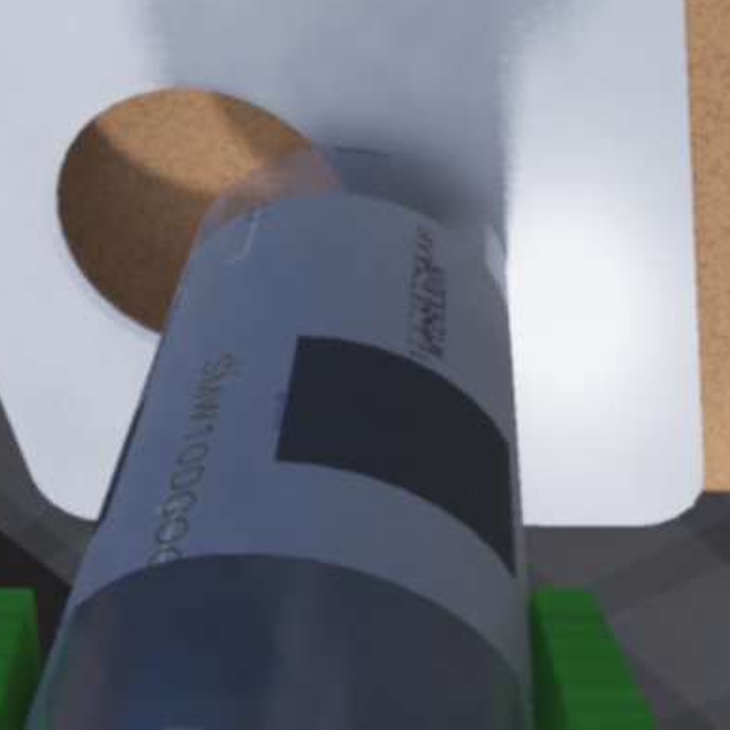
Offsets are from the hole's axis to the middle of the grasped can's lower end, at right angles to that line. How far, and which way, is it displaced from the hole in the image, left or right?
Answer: 29.5 mm right
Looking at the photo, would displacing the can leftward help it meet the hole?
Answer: Yes
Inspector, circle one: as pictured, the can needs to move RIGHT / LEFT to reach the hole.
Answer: Left
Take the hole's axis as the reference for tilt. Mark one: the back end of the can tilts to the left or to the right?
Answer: right
